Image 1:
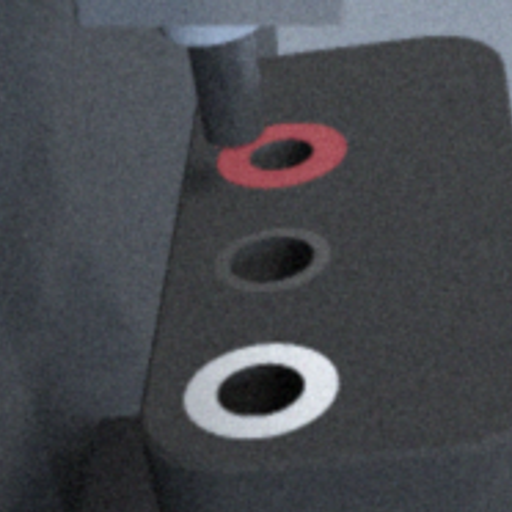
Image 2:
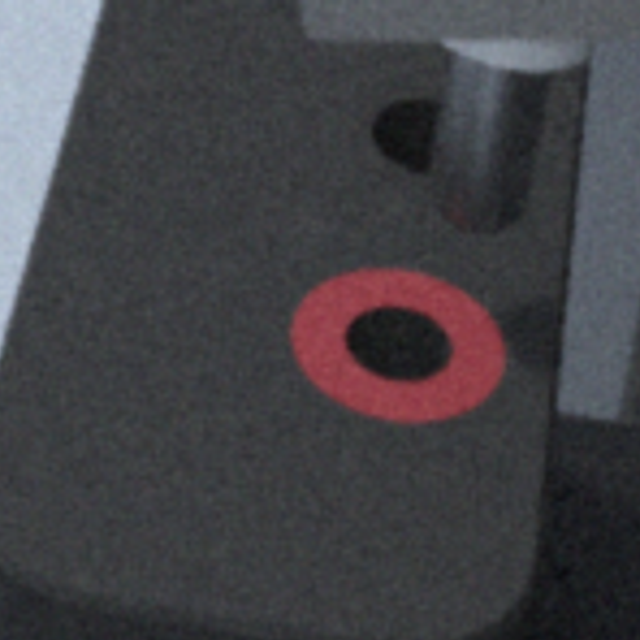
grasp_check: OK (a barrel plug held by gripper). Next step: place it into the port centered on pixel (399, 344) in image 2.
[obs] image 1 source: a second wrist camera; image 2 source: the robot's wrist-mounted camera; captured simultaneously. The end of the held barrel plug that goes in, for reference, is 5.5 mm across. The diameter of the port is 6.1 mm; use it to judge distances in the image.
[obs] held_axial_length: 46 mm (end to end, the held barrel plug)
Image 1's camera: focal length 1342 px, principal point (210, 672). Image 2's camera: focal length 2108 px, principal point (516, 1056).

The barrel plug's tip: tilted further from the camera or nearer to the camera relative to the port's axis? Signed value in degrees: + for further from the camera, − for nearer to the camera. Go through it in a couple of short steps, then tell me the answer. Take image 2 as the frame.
If it were straight, the barrel plug would be seen about 52° from end-on
It's seen about 58° from end-on
Its back end leans 58 - 52 = 6° further from the camera, so its tip points nearer to the camera
Answer: -6

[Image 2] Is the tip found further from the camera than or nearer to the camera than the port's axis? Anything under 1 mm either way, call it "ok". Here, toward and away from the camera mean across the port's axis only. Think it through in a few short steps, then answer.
Image 2: tip at (474, 212), port at (399, 344)
Image 1: tip at (236, 137), port at (281, 154)
Let g be the gap along the axis, d the offset away from image 2's camera, and s the offset to the right in image 2
s ≈ 3.0 mm
In image 2 it looks 7.5 mm out along the axis: 0.75 g + 0.66 d - 0.01 s = 7.5
In image 1 it looks 2.0 mm out along the axis: 0.9 g - 0.44 d + 0.05 s = 2.0
Solving: g = 4.9 mm, d = 5.8 mm
Answer: Further
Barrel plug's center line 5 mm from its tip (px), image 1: (227, 83)
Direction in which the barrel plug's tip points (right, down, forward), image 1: [0.17, 0.59, 0.79]
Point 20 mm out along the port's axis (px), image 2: (446, 15)
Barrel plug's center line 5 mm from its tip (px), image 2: (489, 128)
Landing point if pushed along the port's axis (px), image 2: (462, 284)
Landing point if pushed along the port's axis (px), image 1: (244, 190)
